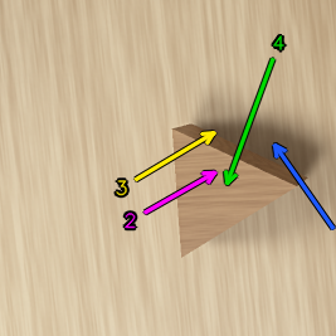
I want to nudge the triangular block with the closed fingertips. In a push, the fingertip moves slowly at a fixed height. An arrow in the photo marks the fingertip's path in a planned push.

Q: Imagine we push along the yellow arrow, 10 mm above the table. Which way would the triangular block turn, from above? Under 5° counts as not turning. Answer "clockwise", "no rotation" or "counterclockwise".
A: clockwise
